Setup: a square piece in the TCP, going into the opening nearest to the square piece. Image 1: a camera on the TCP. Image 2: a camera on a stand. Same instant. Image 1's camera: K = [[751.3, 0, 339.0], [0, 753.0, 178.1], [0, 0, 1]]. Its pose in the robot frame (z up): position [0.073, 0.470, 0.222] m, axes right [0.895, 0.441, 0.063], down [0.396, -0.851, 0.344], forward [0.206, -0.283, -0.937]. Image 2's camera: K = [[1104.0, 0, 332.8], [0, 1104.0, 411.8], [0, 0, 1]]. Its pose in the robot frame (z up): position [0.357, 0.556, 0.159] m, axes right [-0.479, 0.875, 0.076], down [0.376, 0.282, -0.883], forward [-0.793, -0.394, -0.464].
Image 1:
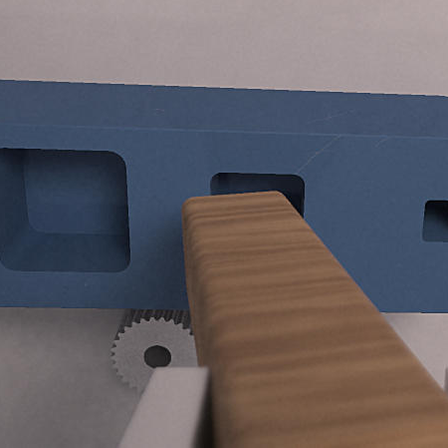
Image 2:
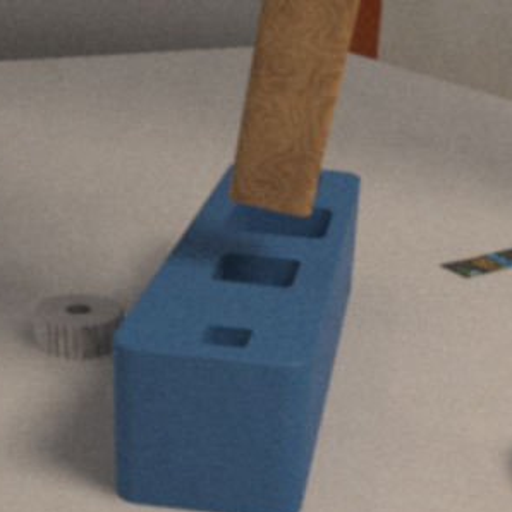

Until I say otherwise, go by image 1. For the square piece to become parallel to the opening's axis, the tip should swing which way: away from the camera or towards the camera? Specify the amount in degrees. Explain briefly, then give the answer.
Tip at x=236, y=244
50 mm back along its center line: x=272, y=330
If it were straight, that would be at x=216, y=376
The difference has a component of 46.9 px towards the camera
At about 5.35 px/mm, that's 46.9 / 5.35 = 8.8 mm
Its tail end leans asin(8.8 / 50) = 10° that way, so its tip points away from the camera
Final answer: 10° towards
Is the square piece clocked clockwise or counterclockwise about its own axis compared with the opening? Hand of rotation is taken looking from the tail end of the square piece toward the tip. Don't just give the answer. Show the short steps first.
Across its tip, its midline runs from x=183, y=249 to x=287, y=240
Matched to the opening, that would run from x=183, y=246 to x=288, y=242
So it's rolled about 3° counterclockwise
Final answer: Counterclockwise
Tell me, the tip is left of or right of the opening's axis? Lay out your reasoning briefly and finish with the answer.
Tip at x=236, y=244, opening at x=257, y=217
Gap along the axis ≈ 23.0 mm
Pushed straight in, it lands at x=242, y=205
Its miss has a component of 15.9 px left
Scale that way ≈ 3.97 px/mm
Offset = 15.9 / 3.97 = 4.0 mm
Final answer: Left
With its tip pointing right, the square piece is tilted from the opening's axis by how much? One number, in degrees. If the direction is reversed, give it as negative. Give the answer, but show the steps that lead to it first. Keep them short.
Tip at x=236, y=244
50 mm back along its center line: x=272, y=330
If it were straight, that would be at x=216, y=376
The difference has a component of 49.3 px right
At about 6.23 px/mm, that's 49.3 / 6.23 = 7.9 mm
Its tail end leans asin(7.9 / 50) = 9° that way, so its tip points left
Final answer: -9
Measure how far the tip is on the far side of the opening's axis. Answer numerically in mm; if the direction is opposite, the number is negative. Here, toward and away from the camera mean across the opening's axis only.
-2.6
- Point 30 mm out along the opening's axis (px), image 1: x=251, y=271
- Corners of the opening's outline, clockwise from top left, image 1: x=210, y=172, x=305, y=174, x=302, y=259, x=210, y=258
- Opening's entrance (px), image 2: x=256, y=269
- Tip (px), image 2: x=272, y=189
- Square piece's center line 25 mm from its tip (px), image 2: x=289, y=107
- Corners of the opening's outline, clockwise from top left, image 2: x=224, y=252, x=302, y=260, x=291, y=288, x=208, y=279
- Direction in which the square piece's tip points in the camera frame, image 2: [-0.21, 0.76, 0.61]
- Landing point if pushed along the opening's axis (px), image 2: x=268, y=266
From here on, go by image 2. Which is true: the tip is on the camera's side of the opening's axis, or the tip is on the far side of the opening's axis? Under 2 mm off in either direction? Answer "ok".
Far side
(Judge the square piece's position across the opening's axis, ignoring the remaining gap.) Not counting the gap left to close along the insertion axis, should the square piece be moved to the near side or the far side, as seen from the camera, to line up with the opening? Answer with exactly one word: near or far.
near
